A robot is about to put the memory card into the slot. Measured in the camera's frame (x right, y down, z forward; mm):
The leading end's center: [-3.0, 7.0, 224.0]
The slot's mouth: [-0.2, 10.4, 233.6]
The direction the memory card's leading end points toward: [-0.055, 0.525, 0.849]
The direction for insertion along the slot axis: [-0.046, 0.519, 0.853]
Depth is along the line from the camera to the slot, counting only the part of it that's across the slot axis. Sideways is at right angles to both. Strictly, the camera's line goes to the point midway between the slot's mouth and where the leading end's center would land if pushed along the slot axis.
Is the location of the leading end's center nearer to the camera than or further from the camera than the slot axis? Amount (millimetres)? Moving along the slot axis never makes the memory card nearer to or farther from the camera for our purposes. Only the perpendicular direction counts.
nearer, 2.2 mm
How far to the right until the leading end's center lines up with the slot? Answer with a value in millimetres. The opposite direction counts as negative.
3.1
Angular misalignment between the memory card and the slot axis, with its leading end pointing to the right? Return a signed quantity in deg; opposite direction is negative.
-0.5
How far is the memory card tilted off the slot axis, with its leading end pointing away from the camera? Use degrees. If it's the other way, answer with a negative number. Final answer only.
-0.4
